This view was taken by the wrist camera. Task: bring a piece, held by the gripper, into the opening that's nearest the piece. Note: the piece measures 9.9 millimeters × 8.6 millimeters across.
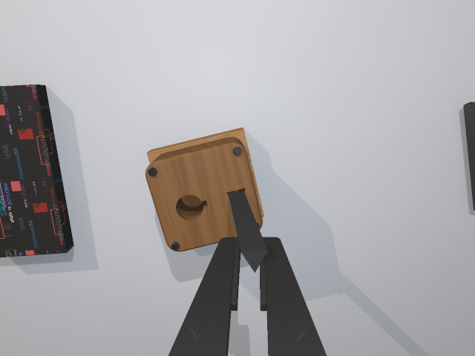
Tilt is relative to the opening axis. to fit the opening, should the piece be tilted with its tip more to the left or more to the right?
right
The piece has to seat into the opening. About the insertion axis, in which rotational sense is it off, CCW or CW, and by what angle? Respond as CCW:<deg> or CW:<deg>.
CW:12.1
